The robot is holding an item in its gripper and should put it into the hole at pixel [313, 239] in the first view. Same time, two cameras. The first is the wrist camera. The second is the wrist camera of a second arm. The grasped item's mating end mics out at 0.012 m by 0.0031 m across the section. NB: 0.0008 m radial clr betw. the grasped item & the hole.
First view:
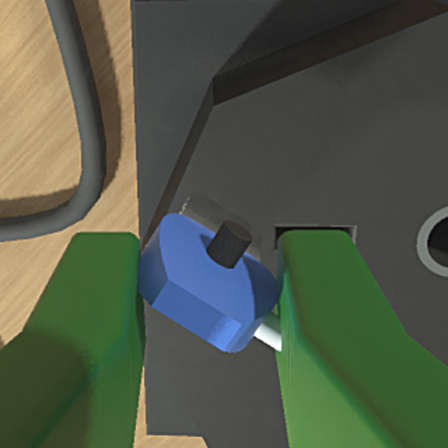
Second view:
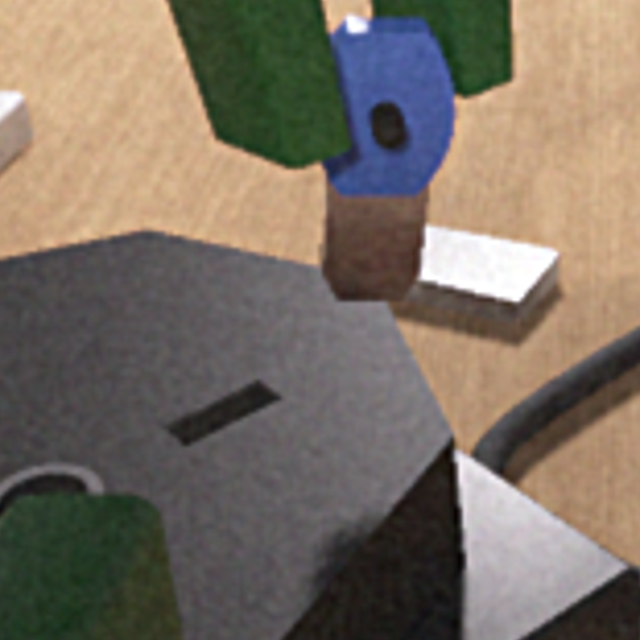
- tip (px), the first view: [223, 214]
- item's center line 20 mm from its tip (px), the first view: [211, 260]
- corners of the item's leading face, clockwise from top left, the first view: [205, 195], [248, 222], [241, 232], [198, 206]
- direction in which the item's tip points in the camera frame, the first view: [0.18, -0.22, 0.96]
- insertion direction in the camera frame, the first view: [0.07, -0.35, 0.93]
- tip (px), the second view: [369, 297]
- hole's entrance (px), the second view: [222, 412]
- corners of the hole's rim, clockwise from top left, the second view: [166, 427], [257, 382], [278, 397], [186, 443]
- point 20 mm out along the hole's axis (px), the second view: [196, 277]
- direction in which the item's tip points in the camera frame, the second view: [-0.12, 0.81, 0.58]
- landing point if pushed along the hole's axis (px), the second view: [381, 395]
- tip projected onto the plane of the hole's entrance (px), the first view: [221, 178]
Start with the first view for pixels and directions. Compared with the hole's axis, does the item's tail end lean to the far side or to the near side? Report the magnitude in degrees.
9° to the near side
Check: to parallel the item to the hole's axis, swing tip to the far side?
no
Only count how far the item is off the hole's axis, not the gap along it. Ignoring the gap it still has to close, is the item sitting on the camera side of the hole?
Yes
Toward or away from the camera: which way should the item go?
Away from the camera
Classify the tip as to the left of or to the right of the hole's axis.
left
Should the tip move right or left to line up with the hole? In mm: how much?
13.5 mm right
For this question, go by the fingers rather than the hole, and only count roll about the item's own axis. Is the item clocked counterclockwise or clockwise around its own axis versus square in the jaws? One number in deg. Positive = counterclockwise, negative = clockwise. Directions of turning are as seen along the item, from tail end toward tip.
-32
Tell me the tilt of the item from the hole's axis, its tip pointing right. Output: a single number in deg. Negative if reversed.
4
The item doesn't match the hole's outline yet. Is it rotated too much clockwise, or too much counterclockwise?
It's rotated too much clockwise.
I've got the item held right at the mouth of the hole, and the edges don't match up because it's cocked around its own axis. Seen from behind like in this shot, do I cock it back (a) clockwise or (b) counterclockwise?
b
